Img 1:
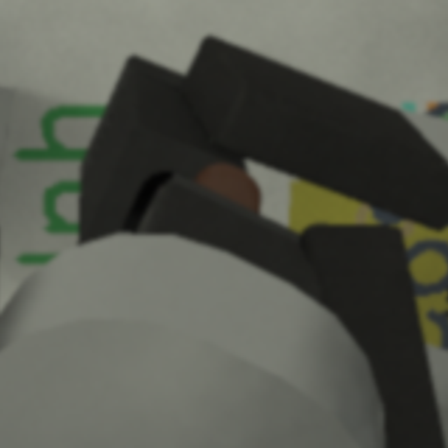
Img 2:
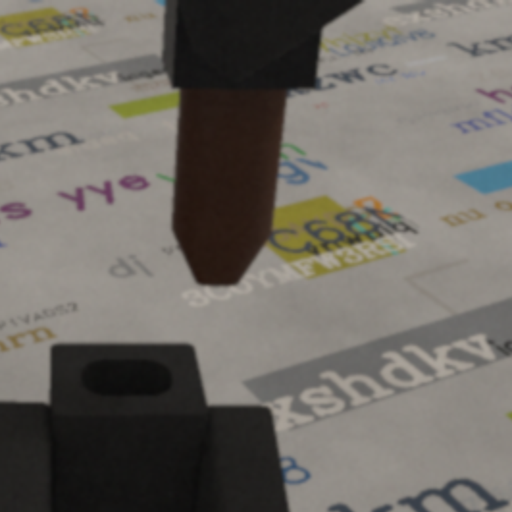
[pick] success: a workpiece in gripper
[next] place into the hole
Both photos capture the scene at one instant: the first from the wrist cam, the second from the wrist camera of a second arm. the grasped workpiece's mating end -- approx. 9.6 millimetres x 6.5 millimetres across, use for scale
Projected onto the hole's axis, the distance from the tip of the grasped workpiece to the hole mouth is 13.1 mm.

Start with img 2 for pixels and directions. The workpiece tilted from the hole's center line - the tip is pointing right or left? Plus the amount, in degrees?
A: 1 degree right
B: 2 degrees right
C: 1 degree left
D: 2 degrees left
B
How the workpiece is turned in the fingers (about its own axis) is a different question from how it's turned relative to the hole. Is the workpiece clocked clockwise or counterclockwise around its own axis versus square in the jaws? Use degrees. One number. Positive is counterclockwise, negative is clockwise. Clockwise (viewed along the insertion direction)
-23
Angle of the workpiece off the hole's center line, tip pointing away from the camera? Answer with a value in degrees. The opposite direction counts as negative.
-8
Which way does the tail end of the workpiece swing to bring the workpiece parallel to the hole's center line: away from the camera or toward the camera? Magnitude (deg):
Toward, 8 degrees
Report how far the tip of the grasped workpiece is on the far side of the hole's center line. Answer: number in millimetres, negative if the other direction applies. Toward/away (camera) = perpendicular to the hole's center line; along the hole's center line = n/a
-0.7
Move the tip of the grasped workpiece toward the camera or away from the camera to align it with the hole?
Away
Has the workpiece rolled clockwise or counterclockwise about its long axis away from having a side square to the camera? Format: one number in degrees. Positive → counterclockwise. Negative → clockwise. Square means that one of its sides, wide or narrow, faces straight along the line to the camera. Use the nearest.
9
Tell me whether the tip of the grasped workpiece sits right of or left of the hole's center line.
Right
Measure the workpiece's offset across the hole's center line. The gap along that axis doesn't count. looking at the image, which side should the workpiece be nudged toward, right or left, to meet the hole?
left
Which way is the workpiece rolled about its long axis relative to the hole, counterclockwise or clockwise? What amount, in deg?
Clockwise, 2 degrees
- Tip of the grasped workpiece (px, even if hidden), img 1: (220,198)
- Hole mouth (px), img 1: (162,215)
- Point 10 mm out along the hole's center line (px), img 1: (165,250)
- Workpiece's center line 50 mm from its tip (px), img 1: (168,414)
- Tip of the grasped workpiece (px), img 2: (216,280)
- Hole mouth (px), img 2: (126,377)
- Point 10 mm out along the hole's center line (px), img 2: (132,297)
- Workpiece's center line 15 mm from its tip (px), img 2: (230,126)
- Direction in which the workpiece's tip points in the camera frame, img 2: [-0.01, 0.85, 0.53]
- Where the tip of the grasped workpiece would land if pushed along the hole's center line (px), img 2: (202,388)
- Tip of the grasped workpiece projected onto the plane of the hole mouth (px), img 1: (211,155)
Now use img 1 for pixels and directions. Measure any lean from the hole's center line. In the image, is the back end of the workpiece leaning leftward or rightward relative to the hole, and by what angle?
Leftward, 7°
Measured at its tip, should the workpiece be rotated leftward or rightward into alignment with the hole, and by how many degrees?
Leftward, 7°
